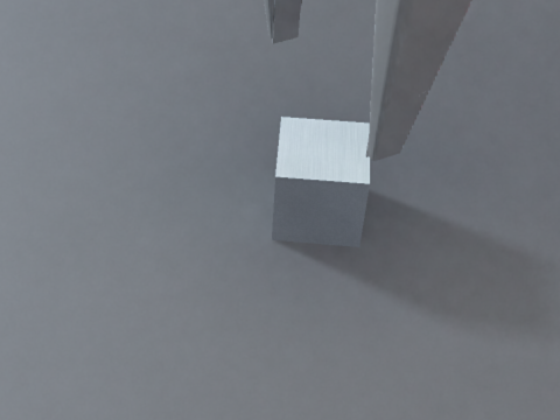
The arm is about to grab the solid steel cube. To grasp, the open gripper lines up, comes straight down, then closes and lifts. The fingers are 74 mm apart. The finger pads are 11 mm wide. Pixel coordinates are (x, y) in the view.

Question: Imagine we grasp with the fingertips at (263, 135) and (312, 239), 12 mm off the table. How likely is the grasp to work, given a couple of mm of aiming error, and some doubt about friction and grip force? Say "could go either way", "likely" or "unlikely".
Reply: could go either way
